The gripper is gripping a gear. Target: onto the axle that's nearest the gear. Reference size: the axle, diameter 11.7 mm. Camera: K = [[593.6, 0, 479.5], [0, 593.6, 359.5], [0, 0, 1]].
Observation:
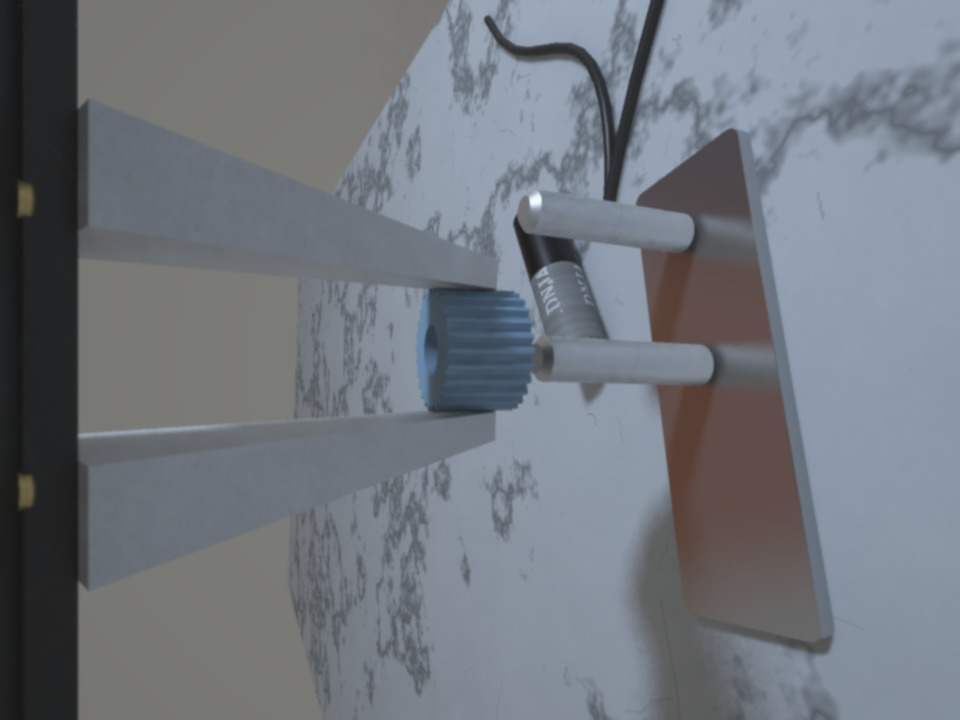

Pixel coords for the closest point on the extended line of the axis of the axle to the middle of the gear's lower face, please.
(504, 357)

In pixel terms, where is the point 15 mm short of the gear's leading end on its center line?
(450, 350)

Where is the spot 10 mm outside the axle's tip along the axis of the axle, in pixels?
(499, 356)

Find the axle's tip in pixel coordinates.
(535, 358)

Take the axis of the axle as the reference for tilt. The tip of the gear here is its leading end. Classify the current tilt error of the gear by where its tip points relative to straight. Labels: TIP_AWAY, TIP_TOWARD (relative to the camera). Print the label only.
TIP_TOWARD

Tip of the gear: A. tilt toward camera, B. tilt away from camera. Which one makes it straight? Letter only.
B

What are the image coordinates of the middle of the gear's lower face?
(509, 350)

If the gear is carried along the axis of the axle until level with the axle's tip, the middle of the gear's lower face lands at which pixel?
(540, 352)

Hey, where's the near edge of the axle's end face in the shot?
(542, 358)

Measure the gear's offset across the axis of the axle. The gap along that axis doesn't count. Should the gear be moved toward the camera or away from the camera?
away from the camera

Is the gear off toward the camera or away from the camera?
toward the camera

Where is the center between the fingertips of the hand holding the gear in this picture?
(481, 350)

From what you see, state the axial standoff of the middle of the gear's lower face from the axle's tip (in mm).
8.5 mm

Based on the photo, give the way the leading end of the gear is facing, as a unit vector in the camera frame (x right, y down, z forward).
[0.94, 0.00, 0.34]

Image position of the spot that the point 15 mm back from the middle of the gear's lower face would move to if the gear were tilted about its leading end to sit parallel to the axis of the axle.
(451, 348)

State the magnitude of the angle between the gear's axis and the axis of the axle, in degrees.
4 degrees
